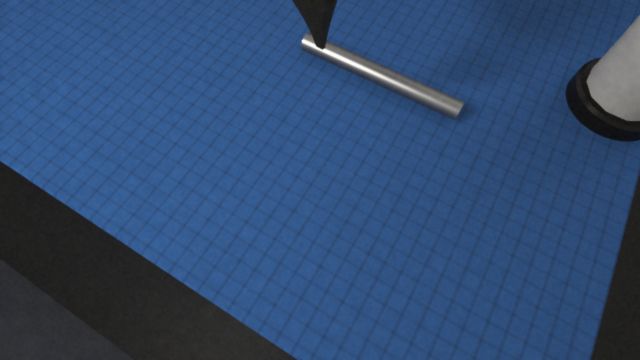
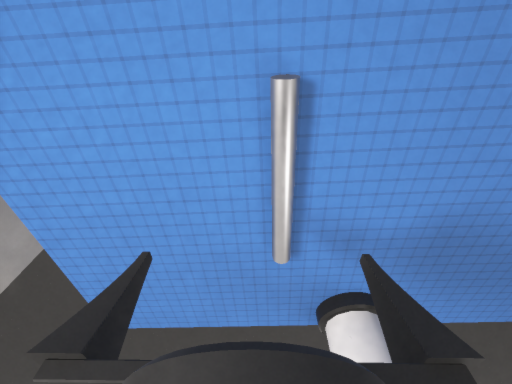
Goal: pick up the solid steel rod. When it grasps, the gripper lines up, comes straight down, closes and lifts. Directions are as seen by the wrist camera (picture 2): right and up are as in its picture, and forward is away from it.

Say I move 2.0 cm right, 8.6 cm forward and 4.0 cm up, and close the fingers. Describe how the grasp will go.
It's held firmly, and lifts cleanly.

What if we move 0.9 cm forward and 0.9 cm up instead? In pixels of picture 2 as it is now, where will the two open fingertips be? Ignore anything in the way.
(158, 234) and (353, 236)

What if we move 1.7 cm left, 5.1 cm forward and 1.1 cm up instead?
(158, 220) and (305, 222)
